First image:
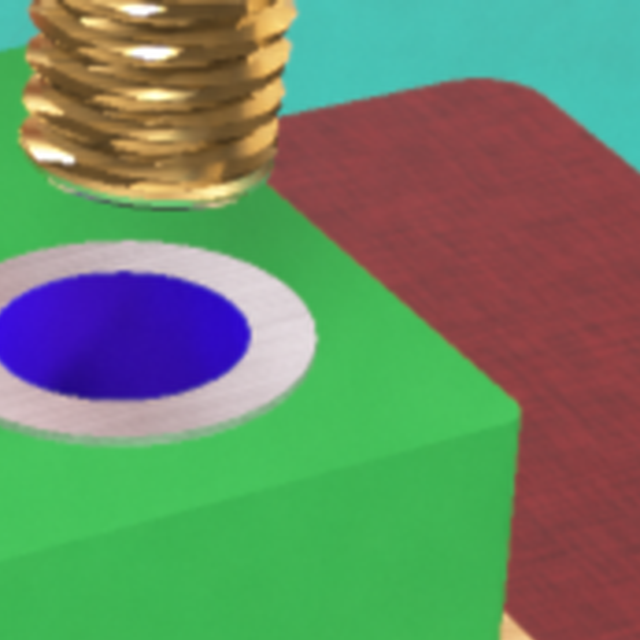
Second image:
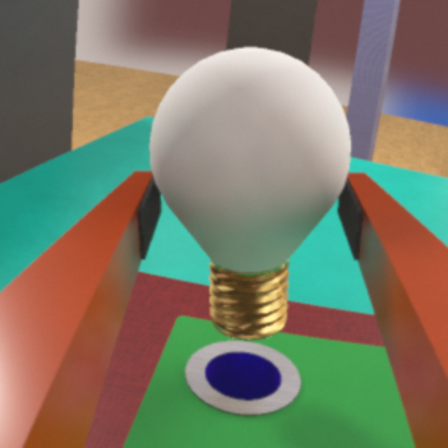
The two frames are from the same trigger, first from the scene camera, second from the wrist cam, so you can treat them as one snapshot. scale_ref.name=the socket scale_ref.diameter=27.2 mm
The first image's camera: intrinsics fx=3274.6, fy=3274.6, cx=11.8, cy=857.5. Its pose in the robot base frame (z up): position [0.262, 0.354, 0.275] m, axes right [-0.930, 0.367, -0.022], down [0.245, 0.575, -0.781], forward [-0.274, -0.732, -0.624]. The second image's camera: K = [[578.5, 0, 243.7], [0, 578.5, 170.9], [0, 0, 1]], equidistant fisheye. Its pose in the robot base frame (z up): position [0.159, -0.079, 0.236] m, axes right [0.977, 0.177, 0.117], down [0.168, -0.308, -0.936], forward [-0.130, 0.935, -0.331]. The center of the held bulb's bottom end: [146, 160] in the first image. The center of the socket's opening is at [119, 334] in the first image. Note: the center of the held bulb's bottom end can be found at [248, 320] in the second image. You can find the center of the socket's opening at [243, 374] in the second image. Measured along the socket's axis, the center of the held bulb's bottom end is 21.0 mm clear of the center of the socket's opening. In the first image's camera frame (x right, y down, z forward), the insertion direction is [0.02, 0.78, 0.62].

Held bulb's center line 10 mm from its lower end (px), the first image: [156, 63]
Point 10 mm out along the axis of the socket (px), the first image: [119, 247]
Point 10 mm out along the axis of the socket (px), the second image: [246, 352]
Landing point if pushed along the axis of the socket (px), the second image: [241, 368]
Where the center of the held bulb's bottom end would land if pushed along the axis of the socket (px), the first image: [145, 347]

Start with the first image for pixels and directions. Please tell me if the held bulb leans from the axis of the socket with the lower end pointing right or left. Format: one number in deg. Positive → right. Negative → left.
-5

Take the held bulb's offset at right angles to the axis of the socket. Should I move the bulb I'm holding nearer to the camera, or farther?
I should move it farther.

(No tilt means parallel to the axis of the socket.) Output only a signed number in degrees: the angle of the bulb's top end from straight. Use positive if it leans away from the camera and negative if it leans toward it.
4

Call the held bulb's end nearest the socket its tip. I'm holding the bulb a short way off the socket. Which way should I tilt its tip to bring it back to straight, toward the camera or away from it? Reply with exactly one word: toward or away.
away

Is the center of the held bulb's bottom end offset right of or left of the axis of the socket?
Right
